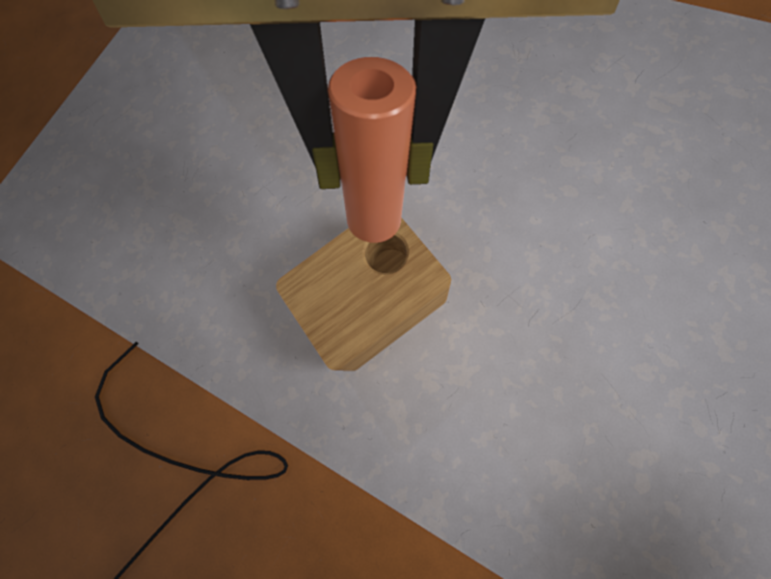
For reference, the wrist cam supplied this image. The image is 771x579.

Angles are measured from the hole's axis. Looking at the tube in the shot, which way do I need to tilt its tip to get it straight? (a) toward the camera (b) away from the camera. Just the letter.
b
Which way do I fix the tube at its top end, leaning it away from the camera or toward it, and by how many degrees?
Toward the camera, 6°
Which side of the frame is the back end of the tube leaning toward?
Right
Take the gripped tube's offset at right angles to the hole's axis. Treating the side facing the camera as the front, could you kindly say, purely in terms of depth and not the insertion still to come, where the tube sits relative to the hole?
In front of it
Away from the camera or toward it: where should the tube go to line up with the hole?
Away from it
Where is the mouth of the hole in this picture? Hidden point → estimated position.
(385, 252)
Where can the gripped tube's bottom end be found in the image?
(373, 219)
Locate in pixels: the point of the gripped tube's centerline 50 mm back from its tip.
(372, 118)
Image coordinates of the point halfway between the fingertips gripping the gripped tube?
(373, 178)
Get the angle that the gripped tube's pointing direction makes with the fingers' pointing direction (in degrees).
16°
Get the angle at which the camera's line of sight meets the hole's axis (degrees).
21°
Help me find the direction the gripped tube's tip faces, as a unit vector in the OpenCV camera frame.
[-0.02, 0.39, 0.92]
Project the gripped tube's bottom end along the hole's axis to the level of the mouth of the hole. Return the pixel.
(386, 255)
